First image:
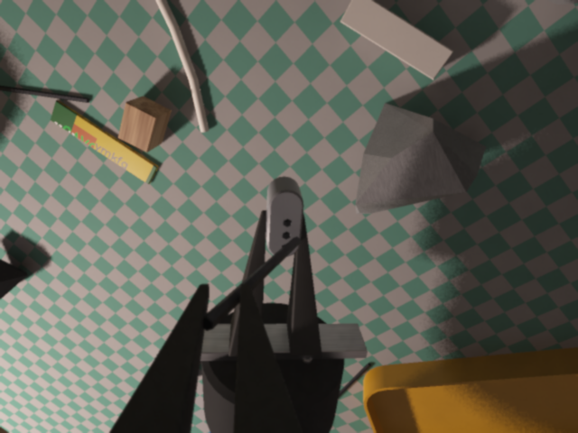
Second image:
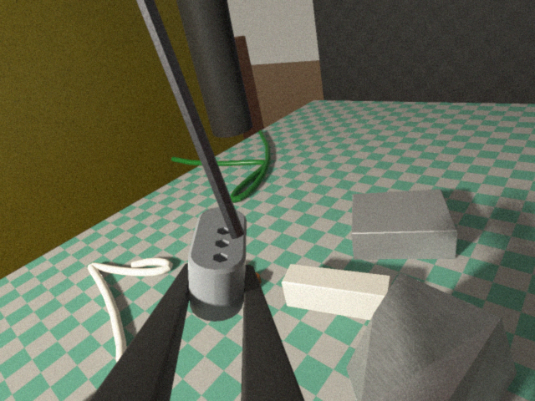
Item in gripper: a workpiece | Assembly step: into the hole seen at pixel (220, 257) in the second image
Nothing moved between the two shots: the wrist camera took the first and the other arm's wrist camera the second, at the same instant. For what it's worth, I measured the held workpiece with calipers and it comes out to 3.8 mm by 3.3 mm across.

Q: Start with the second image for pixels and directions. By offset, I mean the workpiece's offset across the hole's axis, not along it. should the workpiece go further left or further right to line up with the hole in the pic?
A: further left
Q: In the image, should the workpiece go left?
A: Yes
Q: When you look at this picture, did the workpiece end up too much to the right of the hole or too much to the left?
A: right
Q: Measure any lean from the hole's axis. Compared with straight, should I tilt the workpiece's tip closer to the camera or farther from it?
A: Farther from the camera.
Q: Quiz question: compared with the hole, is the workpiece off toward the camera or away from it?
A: Away from it
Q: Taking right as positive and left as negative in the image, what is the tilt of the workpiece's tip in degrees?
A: 22°
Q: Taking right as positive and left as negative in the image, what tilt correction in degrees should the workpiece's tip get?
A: -22°
